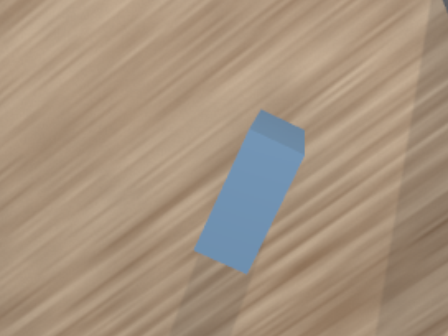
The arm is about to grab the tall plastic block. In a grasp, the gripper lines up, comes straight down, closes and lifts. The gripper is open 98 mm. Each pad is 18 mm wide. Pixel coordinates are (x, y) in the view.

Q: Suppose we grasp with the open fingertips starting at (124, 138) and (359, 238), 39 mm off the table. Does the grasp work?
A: Yes
